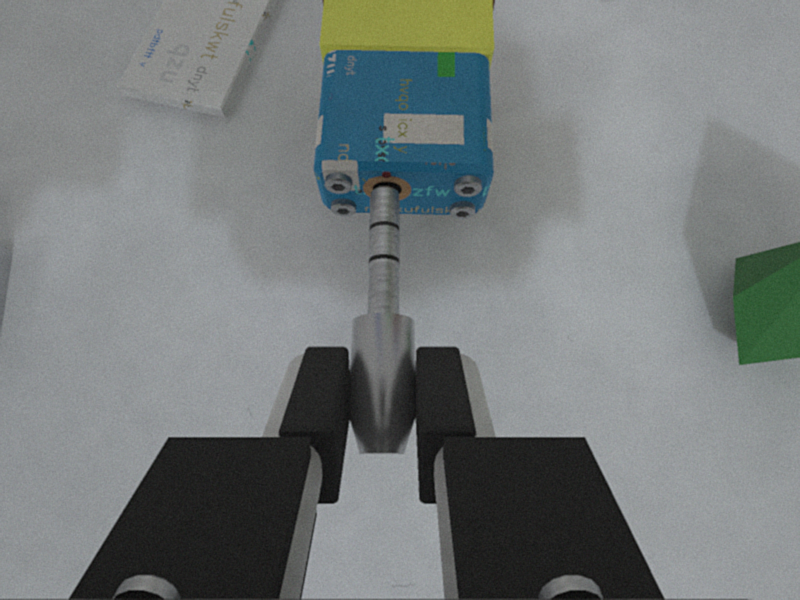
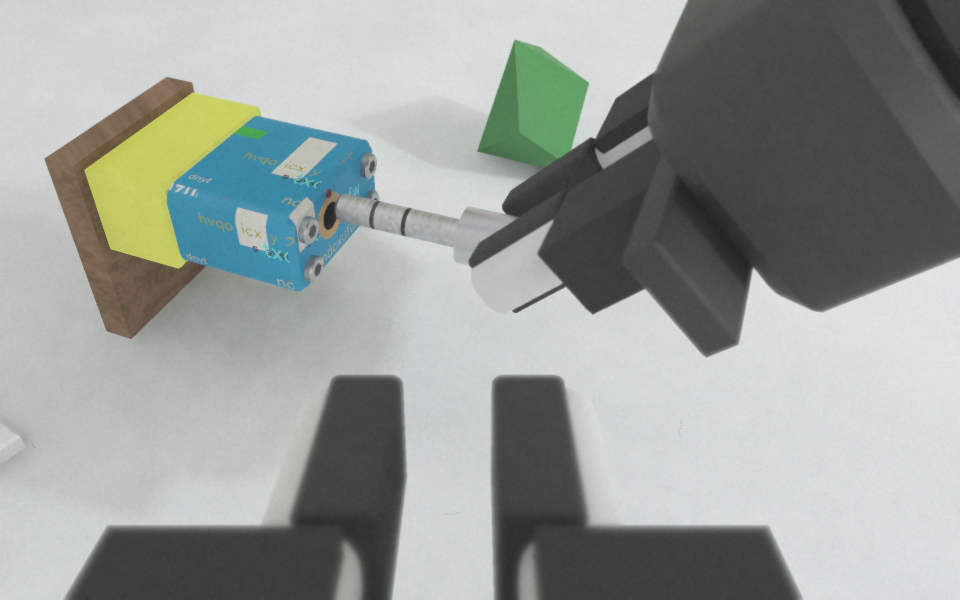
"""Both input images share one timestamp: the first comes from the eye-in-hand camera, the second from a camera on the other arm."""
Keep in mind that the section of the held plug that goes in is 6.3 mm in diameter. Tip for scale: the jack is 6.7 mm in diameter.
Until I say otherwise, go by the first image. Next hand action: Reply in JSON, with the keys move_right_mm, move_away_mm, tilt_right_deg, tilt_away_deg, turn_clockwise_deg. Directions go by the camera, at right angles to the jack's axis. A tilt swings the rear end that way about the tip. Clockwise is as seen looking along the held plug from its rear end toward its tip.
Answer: {"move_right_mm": 0.5, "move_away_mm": 3.4, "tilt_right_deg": -2, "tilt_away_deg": 0, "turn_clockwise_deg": 0}
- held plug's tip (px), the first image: (384, 191)
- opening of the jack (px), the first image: (387, 189)
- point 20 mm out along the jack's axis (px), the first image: (383, 270)
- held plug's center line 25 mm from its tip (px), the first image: (383, 298)
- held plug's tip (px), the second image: (338, 206)
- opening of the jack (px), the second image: (330, 215)
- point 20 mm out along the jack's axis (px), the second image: (410, 235)
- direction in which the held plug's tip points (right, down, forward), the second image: [-0.94, -0.23, 0.25]
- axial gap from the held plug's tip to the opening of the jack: 2.7 mm
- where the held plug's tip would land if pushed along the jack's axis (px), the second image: (328, 203)
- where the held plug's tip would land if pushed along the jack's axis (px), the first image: (385, 180)
